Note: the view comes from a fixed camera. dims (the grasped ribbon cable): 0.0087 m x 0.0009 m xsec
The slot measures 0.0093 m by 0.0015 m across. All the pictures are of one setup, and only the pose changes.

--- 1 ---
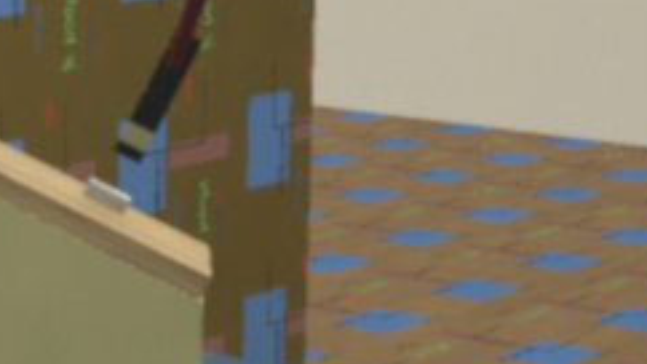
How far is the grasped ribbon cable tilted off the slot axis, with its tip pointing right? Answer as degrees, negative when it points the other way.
0
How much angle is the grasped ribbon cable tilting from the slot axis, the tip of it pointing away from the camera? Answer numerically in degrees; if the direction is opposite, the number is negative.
0
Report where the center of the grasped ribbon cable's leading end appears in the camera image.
[126, 157]
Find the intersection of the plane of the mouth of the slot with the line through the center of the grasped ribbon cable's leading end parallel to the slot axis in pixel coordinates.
[110, 188]
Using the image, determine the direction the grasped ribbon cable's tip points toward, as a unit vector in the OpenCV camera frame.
[-0.43, 0.88, 0.20]

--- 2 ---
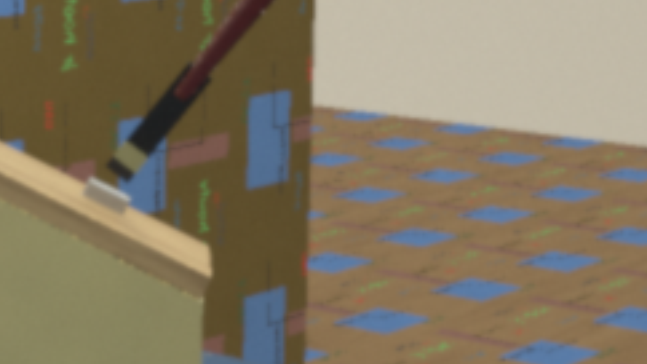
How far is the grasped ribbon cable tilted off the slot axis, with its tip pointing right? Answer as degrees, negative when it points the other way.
-11
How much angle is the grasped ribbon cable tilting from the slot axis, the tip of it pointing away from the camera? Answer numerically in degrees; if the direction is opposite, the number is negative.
+3
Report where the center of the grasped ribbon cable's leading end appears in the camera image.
[116, 174]
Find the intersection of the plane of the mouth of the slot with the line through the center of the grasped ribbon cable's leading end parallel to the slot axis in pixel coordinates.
[111, 183]
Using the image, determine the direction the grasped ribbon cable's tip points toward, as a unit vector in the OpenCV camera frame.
[-0.59, 0.76, 0.27]

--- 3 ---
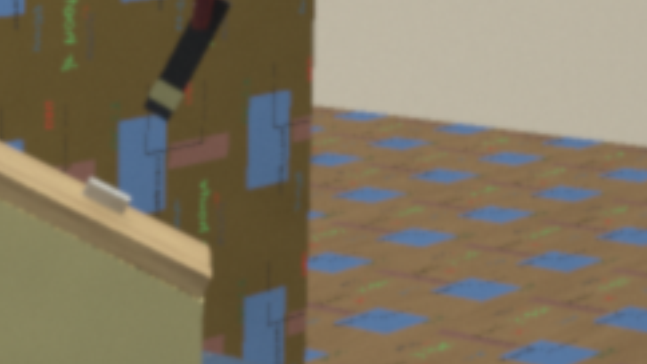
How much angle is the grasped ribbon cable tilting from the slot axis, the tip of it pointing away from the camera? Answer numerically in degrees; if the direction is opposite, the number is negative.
+11
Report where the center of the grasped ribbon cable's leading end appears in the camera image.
[155, 114]
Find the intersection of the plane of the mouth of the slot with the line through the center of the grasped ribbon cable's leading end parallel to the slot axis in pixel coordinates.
[116, 191]
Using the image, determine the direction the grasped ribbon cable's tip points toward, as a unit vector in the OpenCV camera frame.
[-0.40, 0.83, 0.39]

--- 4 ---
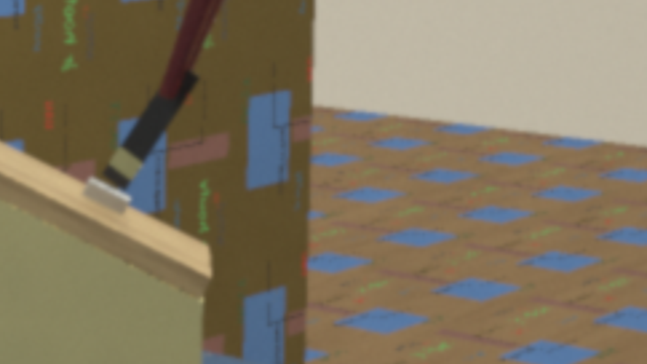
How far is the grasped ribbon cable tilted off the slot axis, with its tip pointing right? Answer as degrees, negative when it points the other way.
-6
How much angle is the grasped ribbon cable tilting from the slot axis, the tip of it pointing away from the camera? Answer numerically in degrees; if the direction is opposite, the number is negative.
+2
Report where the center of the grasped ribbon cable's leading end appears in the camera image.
[113, 182]
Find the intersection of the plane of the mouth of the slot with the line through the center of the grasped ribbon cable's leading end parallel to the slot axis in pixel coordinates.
[110, 188]
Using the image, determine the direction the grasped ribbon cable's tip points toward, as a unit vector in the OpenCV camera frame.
[-0.52, 0.82, 0.25]

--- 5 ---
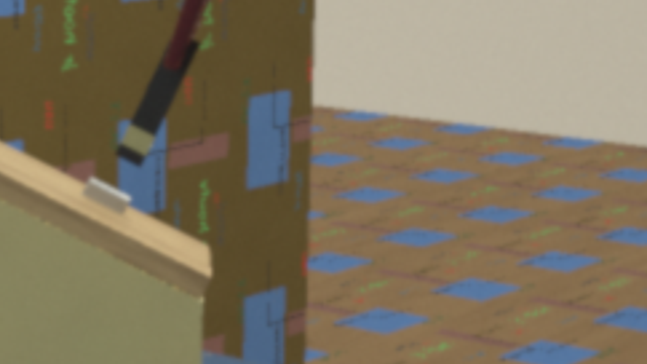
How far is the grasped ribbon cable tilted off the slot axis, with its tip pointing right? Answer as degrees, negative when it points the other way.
+2
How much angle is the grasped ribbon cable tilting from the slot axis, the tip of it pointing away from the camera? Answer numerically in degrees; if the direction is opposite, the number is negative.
-2
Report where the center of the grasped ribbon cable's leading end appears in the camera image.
[127, 161]
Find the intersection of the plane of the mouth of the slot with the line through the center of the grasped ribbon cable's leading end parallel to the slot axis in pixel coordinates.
[112, 190]
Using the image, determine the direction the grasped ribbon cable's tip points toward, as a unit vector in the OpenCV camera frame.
[-0.41, 0.89, 0.17]

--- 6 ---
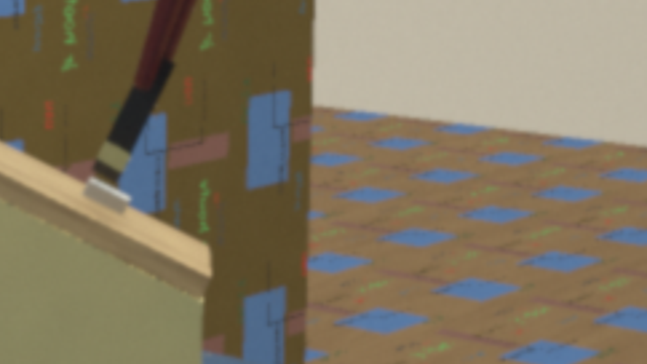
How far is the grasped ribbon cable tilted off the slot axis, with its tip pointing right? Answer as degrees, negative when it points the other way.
+1
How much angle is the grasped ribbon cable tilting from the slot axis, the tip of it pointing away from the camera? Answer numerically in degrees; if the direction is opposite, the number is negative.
+10
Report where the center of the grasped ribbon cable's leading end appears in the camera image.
[104, 176]
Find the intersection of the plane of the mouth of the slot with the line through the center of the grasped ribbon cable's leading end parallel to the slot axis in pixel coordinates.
[99, 185]
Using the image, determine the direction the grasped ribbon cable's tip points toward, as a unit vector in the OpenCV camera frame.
[-0.38, 0.85, 0.36]

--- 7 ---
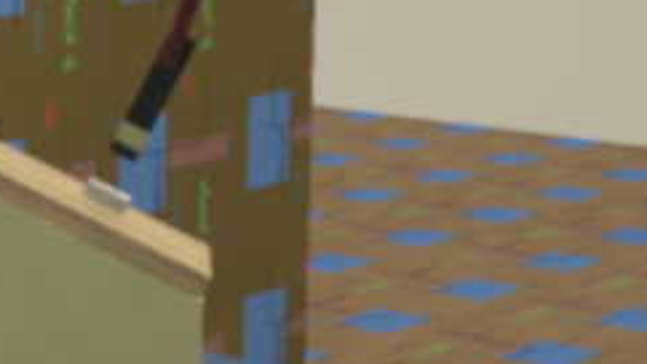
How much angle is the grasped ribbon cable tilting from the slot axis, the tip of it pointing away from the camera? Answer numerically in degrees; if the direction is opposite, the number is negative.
+3
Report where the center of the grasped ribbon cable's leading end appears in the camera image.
[121, 156]
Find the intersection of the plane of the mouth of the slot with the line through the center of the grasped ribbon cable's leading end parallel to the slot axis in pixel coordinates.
[106, 186]
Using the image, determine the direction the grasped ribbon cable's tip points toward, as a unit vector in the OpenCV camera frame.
[-0.43, 0.87, 0.25]

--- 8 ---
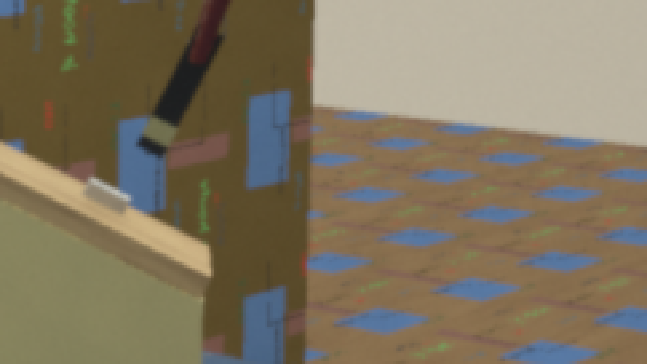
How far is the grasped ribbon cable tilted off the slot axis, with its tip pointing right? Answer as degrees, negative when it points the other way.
0
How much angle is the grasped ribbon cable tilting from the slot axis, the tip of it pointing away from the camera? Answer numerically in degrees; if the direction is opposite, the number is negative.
+3
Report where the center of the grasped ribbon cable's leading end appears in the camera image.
[148, 152]
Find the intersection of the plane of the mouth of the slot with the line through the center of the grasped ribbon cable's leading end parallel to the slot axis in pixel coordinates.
[125, 196]
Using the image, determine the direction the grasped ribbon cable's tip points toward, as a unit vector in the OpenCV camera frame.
[-0.42, 0.87, 0.25]
